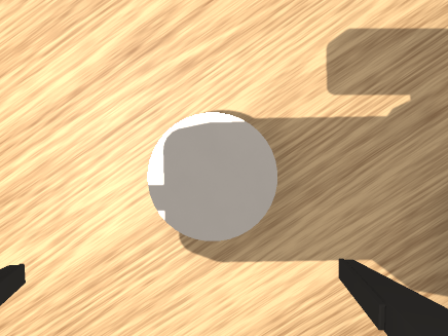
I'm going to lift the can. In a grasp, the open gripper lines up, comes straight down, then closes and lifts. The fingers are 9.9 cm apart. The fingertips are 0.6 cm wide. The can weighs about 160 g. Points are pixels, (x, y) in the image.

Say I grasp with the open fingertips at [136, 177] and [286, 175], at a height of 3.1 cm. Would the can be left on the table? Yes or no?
No
